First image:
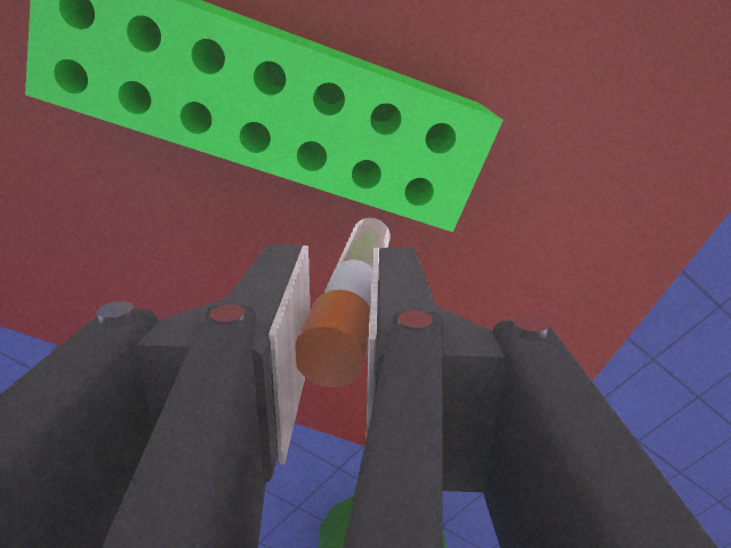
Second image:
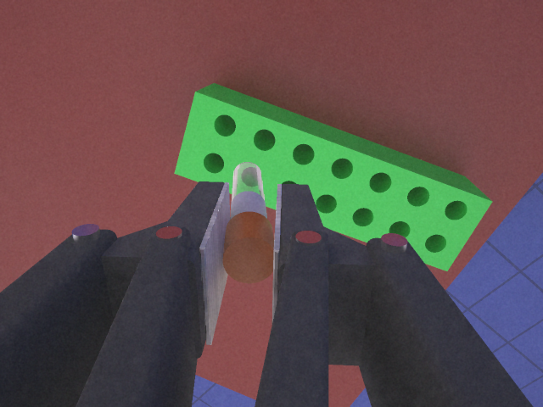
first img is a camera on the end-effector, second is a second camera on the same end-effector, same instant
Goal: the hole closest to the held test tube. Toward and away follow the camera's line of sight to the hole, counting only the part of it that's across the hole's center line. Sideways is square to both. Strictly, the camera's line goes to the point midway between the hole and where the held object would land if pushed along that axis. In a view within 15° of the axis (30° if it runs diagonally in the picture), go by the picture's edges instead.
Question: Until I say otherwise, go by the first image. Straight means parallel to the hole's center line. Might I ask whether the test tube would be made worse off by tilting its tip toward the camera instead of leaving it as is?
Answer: No

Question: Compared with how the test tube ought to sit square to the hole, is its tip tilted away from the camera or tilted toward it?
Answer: Away from the camera

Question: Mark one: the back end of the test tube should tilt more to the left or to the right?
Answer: right

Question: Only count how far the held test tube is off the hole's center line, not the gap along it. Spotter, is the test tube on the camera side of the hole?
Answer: No

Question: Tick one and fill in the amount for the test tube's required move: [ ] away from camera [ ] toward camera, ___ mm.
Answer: Toward camera, 0.9 mm
